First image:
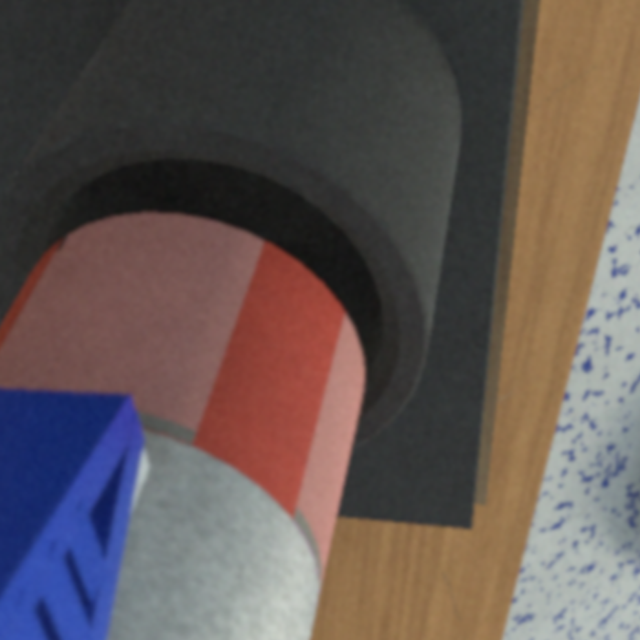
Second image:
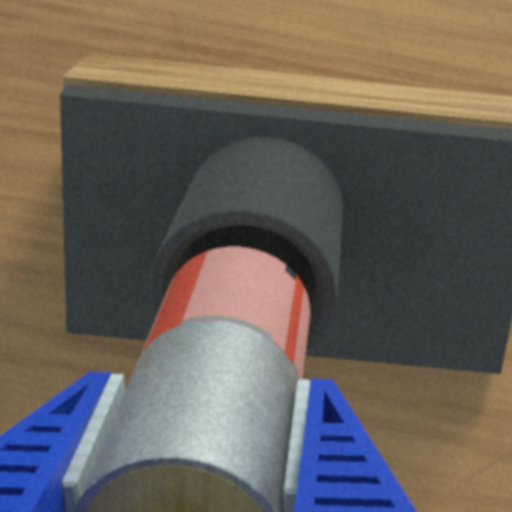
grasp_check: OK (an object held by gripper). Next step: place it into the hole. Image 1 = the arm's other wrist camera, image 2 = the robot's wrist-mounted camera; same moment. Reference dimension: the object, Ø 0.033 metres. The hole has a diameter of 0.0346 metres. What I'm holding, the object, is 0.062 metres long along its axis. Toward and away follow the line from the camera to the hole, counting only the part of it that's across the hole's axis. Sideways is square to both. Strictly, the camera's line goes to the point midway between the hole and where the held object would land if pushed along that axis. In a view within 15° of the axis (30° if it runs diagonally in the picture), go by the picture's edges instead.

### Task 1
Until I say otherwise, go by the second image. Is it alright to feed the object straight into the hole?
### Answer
Yes. It's lined up and straight, so guide it straight in.
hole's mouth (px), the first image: (211, 319)
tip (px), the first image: (197, 354)
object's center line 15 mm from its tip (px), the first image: (156, 461)
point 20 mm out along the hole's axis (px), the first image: (160, 455)
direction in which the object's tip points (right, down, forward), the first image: [0.03, -0.70, 0.71]
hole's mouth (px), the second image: (243, 293)
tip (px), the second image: (238, 308)
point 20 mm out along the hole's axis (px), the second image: (229, 347)
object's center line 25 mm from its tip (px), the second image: (218, 383)
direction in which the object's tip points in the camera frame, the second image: [0.01, -0.35, 0.94]
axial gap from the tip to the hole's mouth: 6 mm
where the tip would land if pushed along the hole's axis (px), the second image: (242, 293)
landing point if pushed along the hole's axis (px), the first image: (211, 317)
